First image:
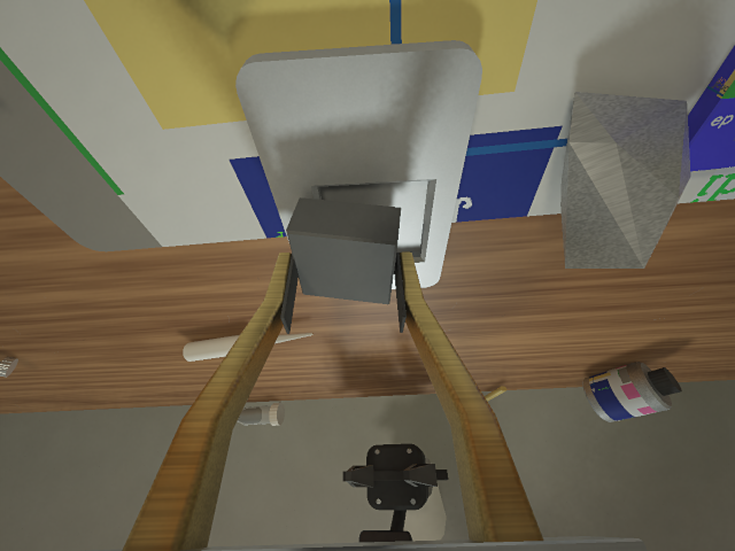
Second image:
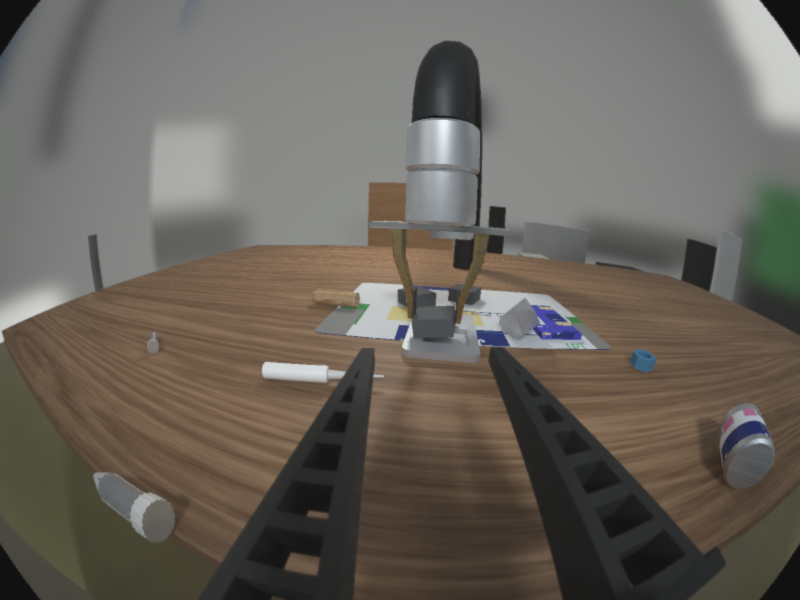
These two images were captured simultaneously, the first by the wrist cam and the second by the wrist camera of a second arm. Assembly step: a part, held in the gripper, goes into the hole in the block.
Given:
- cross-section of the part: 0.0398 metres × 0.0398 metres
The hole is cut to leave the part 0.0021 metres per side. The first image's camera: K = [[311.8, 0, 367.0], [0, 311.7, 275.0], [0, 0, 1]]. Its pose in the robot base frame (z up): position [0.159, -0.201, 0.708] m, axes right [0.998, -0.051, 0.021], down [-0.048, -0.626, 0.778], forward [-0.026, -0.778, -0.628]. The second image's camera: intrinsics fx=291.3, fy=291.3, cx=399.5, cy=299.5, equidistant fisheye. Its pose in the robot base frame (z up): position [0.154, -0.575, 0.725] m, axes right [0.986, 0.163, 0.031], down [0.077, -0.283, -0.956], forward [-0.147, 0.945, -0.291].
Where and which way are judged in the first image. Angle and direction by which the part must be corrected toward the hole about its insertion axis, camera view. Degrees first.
4° counterclockwise

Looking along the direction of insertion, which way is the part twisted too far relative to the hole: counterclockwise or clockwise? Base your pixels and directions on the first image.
clockwise

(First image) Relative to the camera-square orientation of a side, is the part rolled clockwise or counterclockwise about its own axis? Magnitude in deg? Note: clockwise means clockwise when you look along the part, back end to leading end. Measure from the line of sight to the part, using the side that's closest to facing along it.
11° counterclockwise

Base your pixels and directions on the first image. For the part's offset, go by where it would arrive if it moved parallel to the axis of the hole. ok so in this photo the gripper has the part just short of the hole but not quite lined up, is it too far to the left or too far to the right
too far to the left

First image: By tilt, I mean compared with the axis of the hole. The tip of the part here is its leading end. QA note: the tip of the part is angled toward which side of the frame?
Right

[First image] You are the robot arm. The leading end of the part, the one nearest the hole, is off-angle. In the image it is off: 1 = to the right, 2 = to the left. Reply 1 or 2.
1

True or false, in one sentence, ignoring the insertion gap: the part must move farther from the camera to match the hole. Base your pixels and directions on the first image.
False, it must not move farther from the camera.
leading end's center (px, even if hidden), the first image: (351,237)
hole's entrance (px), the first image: (375,229)
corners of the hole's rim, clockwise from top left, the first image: (316,189), (430,183), (421,259), (332,264)
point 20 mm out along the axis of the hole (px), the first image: (377,263)
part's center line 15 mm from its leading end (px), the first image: (345,263)
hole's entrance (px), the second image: (445,333)
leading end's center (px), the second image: (435,330)
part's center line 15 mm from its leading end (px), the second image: (434,316)
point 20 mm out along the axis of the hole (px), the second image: (447,315)
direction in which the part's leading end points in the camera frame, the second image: [0.12, 0.95, 0.27]
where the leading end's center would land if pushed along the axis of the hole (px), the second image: (435,333)
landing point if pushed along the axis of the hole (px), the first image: (351,232)
